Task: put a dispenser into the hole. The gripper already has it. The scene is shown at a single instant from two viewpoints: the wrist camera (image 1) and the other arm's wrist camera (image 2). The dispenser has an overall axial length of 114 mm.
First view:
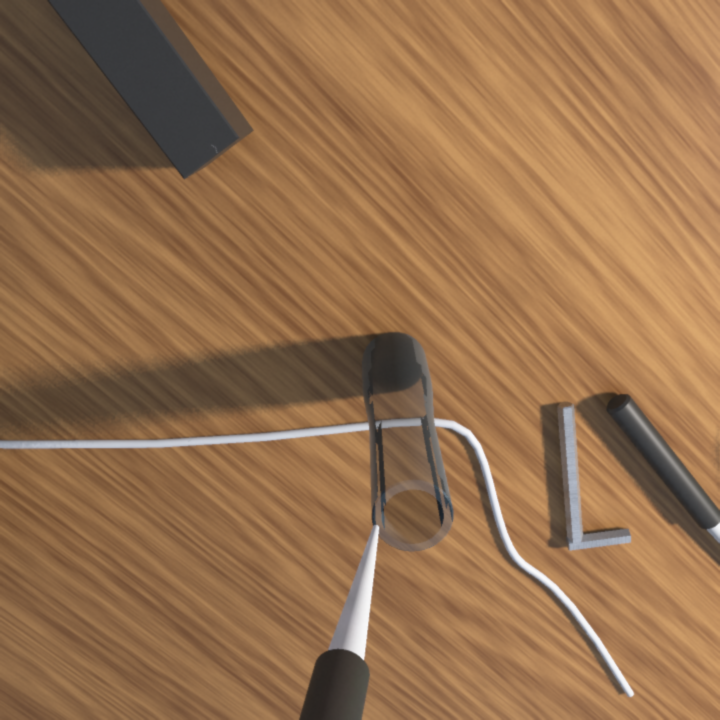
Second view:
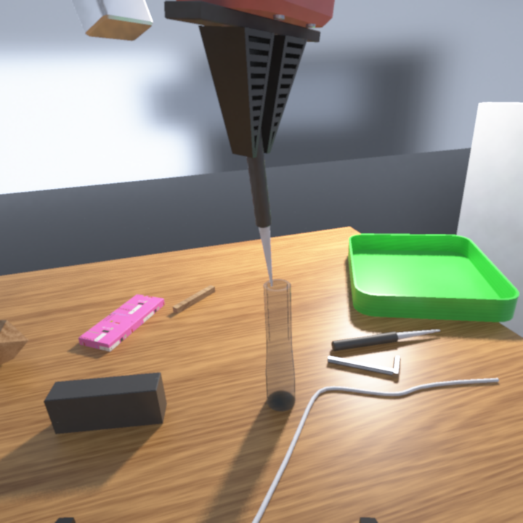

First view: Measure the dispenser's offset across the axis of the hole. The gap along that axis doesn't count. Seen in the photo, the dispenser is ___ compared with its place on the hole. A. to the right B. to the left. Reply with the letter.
B
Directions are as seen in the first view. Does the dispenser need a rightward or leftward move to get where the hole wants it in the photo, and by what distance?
Rightward, 9.0 mm
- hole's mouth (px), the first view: (412, 517)
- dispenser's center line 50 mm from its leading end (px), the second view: (263, 221)
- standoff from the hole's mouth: 3.4 mm
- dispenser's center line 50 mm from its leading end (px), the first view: (340, 678)
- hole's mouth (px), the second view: (277, 284)
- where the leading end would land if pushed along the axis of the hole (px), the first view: (375, 519)
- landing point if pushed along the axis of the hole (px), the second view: (272, 290)
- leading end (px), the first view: (375, 527)
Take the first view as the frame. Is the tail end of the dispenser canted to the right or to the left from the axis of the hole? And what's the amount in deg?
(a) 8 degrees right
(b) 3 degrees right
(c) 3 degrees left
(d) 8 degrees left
d
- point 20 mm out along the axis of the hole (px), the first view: (418, 565)
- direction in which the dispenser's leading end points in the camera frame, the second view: [0.12, 0.85, 0.52]
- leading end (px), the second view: (271, 286)
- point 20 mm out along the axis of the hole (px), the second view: (276, 259)
